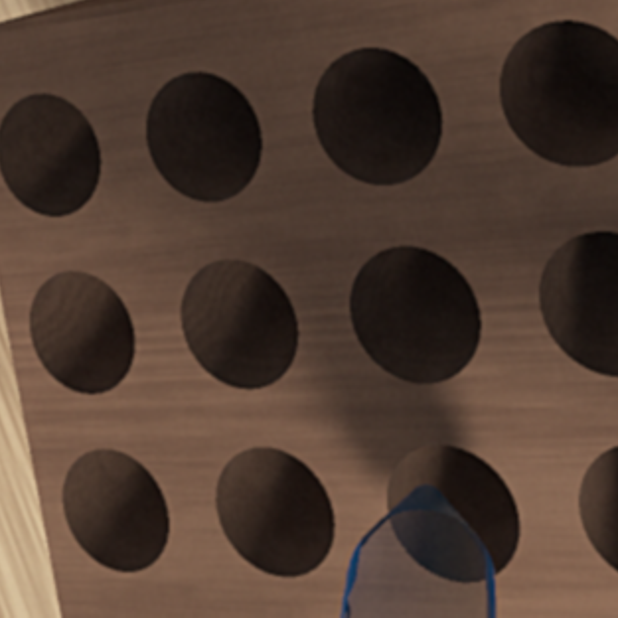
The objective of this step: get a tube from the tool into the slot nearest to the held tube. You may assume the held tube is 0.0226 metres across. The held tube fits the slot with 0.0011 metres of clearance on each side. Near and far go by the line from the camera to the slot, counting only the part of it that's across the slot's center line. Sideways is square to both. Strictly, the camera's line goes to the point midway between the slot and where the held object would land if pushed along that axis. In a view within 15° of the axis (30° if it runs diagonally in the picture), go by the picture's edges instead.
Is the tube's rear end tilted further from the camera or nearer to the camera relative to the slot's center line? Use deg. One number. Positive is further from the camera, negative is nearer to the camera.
-10
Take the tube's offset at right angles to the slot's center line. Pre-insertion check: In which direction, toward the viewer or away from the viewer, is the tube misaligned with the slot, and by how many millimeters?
Toward the viewer, 5.0 mm
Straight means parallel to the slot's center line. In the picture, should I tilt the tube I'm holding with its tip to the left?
No
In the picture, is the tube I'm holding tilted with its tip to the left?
Yes
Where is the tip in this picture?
[425, 500]
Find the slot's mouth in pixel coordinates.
[452, 513]
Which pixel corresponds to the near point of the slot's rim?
[480, 457]
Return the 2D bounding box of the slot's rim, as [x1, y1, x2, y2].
[386, 445, 520, 582]
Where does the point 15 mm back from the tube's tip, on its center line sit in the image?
[422, 560]
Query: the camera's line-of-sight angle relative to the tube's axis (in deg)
32 deg
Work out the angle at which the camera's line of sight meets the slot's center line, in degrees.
39 deg
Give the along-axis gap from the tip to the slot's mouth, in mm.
7.2 mm
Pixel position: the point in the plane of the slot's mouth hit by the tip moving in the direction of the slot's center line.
[439, 474]
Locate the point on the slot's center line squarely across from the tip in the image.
[439, 541]
